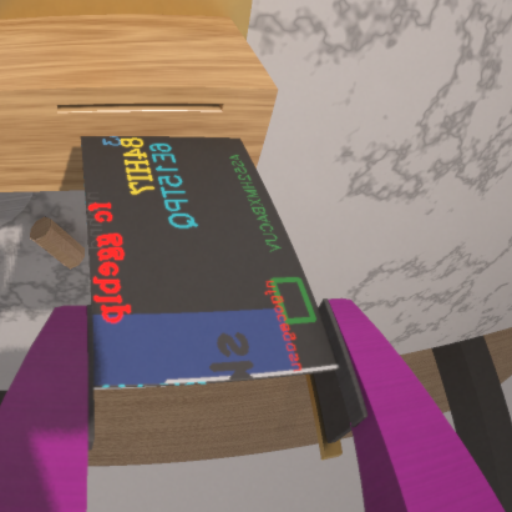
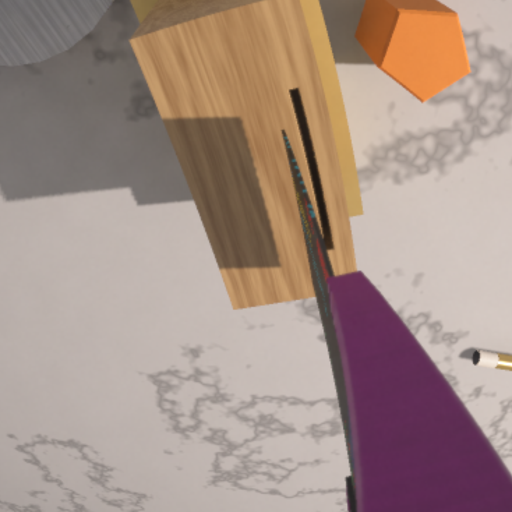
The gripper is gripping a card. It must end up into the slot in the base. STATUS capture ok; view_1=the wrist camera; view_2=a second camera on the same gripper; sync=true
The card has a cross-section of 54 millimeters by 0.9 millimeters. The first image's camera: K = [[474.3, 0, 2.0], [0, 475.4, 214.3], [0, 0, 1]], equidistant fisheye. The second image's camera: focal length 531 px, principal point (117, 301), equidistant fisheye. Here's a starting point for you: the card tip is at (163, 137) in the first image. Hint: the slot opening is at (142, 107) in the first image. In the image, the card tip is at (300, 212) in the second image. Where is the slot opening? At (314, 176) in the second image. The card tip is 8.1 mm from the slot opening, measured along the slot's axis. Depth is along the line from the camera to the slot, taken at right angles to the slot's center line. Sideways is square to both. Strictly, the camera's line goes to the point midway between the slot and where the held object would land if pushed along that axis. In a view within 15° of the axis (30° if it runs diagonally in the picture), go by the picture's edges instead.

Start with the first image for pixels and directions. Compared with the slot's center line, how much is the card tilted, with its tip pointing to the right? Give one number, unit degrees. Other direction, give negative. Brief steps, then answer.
Tip at (163, 137)
50 mm back along its center line: (197, 250)
If it were straight, that would be at (191, 262)
The difference has a component of 7.5 px to the right
At about 3.95 px/mm, that's 7.5 / 3.95 = 1.9 mm
Its tail end leans asin(1.9 / 50) = 2° that way, so its tip points to the left
So: -2
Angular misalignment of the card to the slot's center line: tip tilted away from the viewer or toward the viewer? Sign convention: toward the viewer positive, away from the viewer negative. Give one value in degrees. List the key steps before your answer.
If it were straight, the card would be seen about 40° from end-on
It's seen about 35° from end-on
Its tail end leans 40 - 35 = 5° toward the viewer, so its tip points away from the viewer
So: -5
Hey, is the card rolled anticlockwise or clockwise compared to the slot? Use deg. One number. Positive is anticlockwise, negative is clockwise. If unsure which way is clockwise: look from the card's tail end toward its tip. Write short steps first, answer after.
Across its tip, its midline runs from (84, 136) to (235, 138)
Matched to the slot, that would run from (84, 138) to (236, 136)
So it's rolled about 2° clockwise
So: -2
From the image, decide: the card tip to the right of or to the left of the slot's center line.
right
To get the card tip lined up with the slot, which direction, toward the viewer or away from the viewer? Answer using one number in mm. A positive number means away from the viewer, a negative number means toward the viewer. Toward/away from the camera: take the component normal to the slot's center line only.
-7.7
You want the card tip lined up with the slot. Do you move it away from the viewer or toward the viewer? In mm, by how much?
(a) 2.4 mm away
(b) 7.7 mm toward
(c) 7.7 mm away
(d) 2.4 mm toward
b
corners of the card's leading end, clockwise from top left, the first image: (84, 135), (236, 137), (235, 139), (84, 138)
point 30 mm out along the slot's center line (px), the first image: (155, 168)
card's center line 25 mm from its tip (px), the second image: (316, 266)
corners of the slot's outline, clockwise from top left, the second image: (288, 90), (298, 88), (333, 249), (325, 250)
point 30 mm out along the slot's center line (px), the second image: (326, 236)
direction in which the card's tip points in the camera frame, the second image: [0.11, -0.67, 0.73]
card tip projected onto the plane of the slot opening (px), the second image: (298, 197)
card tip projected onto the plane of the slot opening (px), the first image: (159, 122)
